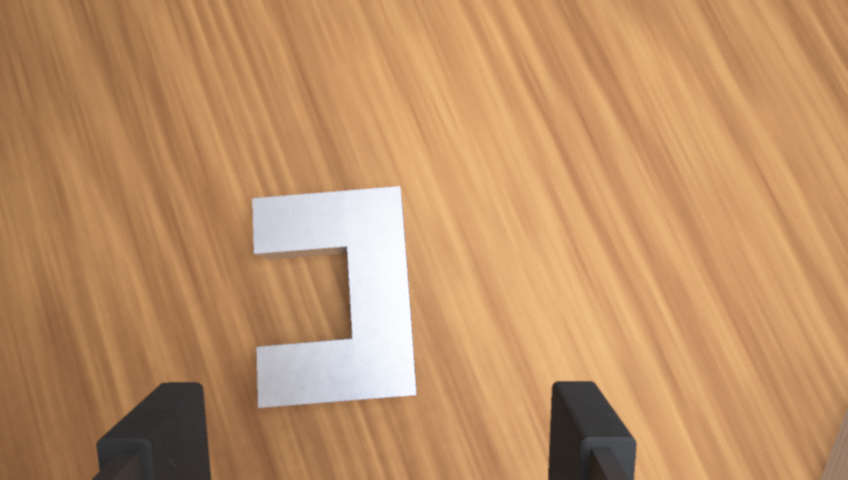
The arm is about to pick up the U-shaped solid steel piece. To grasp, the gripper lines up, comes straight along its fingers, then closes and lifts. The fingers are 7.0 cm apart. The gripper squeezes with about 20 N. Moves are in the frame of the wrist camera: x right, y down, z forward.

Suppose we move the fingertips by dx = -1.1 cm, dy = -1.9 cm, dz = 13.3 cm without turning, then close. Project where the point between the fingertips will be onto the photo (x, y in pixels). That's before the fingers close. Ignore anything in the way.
[380, 287]

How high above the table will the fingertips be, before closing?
1.0 cm

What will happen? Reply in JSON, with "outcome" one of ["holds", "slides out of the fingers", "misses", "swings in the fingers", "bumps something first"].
{"outcome": "holds"}

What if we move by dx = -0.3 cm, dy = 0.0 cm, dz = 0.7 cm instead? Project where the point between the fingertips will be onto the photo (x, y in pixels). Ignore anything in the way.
[366, 425]

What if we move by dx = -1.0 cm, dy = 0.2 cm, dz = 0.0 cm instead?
[329, 448]

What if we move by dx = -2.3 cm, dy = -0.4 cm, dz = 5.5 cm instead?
[319, 356]

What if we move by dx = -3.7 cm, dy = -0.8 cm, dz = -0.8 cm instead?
[181, 410]

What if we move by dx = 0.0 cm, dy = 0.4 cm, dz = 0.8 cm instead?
[381, 441]

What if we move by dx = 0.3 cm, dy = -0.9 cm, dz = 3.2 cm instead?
[398, 359]
